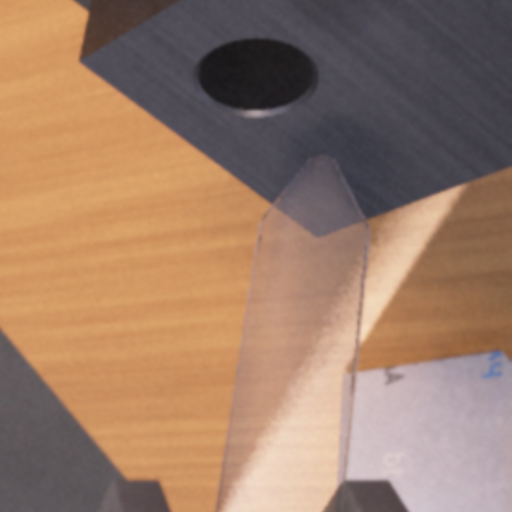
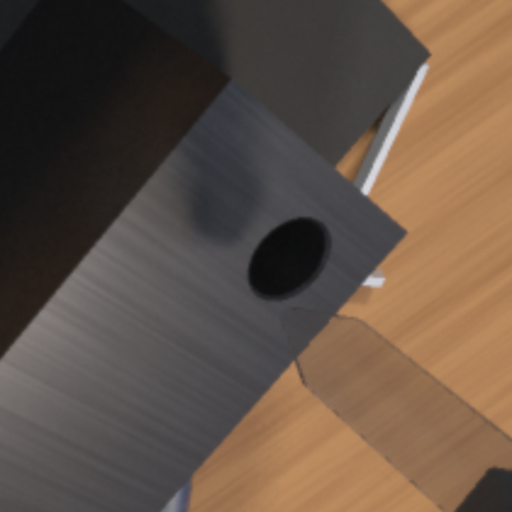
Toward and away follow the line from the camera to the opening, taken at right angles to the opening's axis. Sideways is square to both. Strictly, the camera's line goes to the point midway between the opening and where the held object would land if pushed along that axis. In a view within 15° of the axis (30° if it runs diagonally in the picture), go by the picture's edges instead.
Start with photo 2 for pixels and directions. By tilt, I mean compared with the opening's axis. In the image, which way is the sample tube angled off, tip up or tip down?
Tip down
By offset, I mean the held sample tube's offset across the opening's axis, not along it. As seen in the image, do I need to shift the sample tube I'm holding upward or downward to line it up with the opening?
upward
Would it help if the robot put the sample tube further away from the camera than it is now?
Yes
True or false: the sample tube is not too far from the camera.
True
